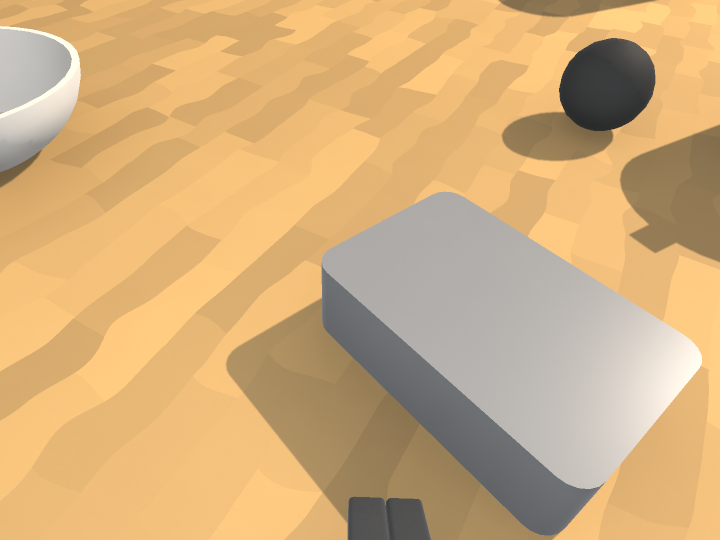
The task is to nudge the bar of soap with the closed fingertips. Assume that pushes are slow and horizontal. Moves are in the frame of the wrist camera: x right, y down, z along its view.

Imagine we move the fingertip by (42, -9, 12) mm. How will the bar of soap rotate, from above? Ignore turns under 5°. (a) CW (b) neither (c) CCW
c

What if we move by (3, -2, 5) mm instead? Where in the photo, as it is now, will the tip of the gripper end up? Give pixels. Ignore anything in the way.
(395, 492)

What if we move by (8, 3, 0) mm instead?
(421, 527)

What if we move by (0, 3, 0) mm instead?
(384, 527)

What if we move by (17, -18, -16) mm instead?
(477, 462)

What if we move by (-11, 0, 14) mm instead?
(340, 487)
